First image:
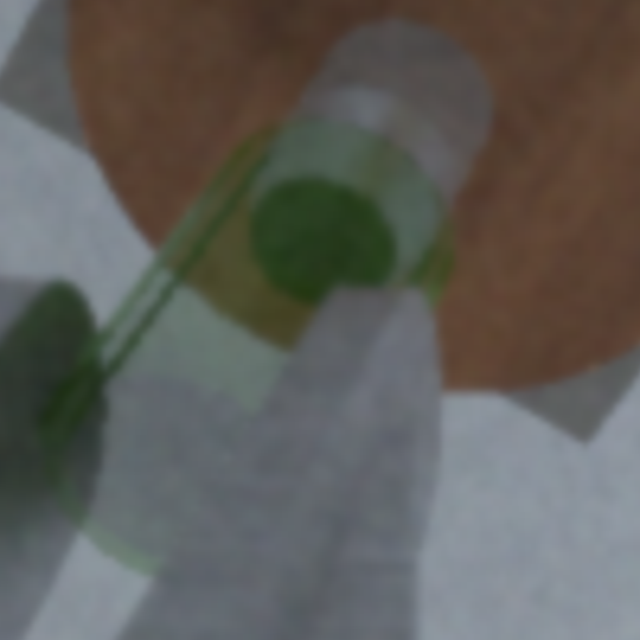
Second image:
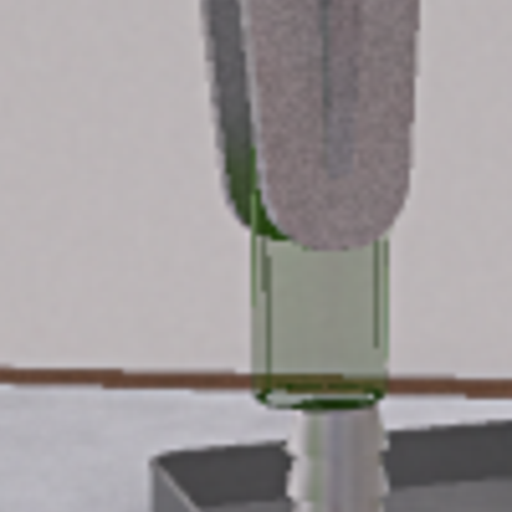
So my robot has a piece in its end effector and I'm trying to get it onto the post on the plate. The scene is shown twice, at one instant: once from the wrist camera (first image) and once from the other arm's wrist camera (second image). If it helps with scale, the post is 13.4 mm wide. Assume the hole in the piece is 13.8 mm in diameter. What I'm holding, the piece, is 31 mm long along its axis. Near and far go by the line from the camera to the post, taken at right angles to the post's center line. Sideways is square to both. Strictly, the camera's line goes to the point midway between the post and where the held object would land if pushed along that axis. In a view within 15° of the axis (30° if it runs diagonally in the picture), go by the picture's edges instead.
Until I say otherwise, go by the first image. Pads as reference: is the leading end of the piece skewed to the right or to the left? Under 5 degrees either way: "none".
none
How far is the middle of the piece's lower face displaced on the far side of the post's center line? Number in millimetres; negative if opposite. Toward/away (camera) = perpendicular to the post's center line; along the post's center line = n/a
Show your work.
The first image: leading end at [335, 227], post at [322, 243]
The second image: leading end at [319, 396], post at [336, 403]
Let g be the gap along the axis, d the offset away from the first image's camera, and s the offset to the right in the first image
s ≈ 0.2 mm
In the first image it looks -1.4 mm out along the axis: 0.54 g + 0.84 d = -1.4
In the second image it looks 0.9 mm out along the axis: 0.98 g - 0.05 d + 0.18 s = 0.9
Solving: g = 0.8 mm, d = -2.2 mm
Answer: -2.2
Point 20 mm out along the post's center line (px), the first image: [235, 391]
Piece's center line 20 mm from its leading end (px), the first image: [238, 377]
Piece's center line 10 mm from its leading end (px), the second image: [320, 317]
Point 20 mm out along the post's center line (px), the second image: [334, 241]
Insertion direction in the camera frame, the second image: [0.05, 0.94, 0.34]
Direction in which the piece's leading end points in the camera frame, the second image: [0.03, 0.93, 0.37]
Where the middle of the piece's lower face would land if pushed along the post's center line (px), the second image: [320, 403]
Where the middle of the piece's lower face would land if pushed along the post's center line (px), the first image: [338, 221]
